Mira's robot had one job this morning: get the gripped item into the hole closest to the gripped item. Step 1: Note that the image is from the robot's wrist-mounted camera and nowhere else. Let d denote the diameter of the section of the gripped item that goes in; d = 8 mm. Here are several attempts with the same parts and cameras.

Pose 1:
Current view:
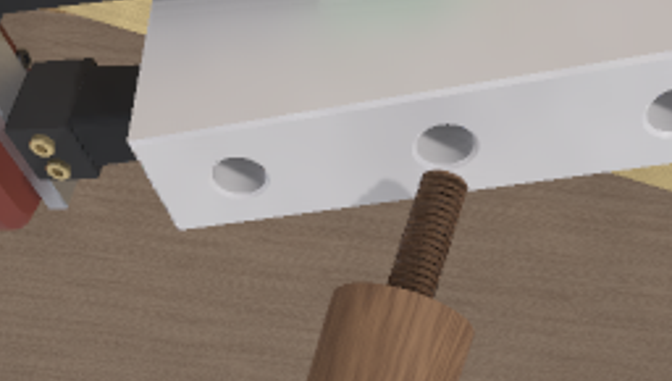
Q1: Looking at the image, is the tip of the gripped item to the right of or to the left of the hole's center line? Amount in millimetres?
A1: left, 0.2 mm

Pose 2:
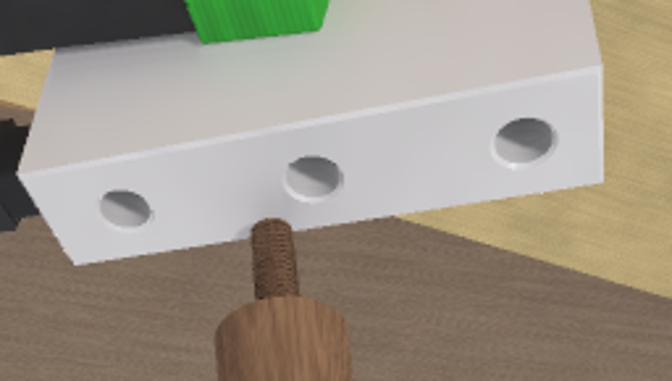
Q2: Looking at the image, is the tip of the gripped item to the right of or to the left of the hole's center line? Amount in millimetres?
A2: left, 6.7 mm

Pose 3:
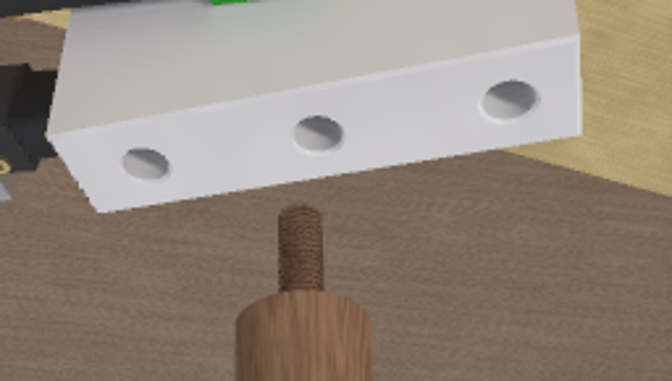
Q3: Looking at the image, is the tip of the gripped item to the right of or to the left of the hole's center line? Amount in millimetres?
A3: left, 2.7 mm

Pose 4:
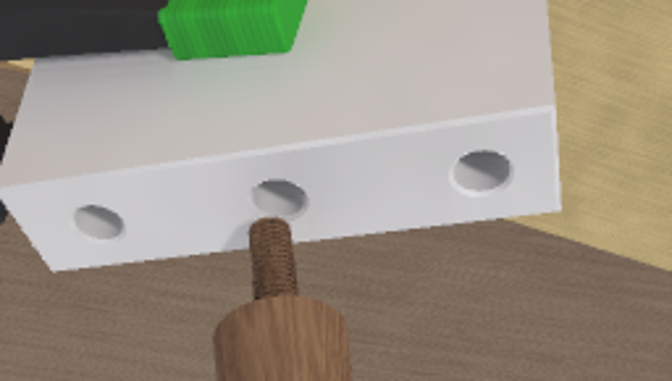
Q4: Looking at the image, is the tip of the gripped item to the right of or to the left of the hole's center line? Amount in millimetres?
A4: left, 1.0 mm

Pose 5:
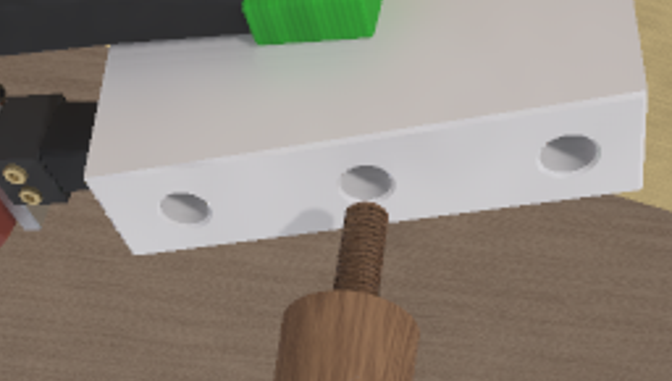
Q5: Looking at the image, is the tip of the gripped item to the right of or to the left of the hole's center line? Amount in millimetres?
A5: right, 0.4 mm

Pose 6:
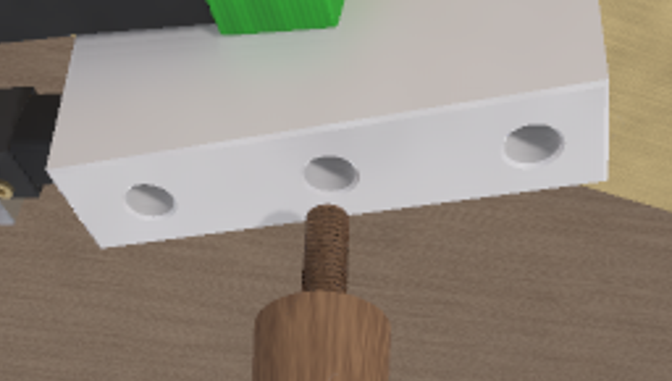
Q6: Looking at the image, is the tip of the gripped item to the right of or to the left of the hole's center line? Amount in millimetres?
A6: 0.0 mm
